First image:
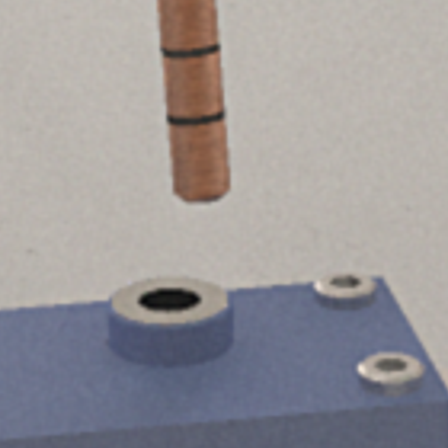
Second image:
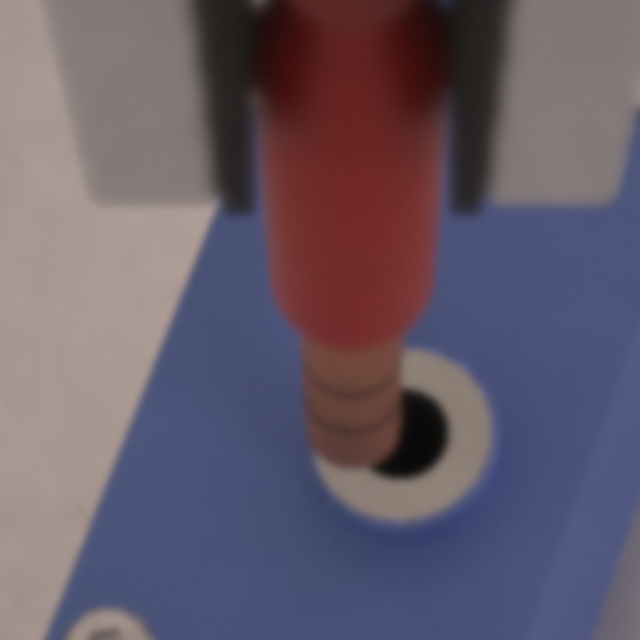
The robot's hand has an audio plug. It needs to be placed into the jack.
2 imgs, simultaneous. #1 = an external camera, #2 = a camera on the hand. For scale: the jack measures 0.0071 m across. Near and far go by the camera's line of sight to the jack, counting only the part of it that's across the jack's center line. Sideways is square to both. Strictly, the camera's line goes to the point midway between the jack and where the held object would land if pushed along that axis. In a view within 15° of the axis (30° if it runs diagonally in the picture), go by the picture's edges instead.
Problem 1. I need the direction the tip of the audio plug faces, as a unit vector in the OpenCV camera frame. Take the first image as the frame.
[0.13, 0.95, 0.28]
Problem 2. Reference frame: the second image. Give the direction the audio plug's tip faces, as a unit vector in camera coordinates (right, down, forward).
[0.02, 0.30, 0.95]
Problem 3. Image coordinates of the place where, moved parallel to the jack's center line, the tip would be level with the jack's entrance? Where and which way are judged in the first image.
(205, 299)
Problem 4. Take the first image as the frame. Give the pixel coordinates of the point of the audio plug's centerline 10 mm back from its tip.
(195, 110)
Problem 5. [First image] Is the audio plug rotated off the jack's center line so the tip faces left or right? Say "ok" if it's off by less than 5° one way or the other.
ok
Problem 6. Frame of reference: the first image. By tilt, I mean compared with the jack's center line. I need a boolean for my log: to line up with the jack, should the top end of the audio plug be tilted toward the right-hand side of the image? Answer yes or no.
yes
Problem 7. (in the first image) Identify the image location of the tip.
(202, 198)
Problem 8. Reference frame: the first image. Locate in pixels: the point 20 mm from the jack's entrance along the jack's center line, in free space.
(164, 133)
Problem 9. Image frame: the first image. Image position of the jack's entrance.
(169, 300)
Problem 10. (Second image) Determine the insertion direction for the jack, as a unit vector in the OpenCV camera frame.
[0.16, 0.31, 0.94]
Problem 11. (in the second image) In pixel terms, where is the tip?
(352, 429)
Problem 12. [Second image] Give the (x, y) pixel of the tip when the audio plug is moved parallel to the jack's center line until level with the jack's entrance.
(375, 481)
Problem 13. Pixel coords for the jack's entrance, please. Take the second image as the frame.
(401, 434)
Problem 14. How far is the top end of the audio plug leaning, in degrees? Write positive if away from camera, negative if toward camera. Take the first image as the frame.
+7°
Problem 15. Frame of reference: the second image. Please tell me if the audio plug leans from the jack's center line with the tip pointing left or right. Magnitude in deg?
7° left
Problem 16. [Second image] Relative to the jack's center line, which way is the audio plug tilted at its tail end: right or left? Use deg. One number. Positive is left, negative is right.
-7
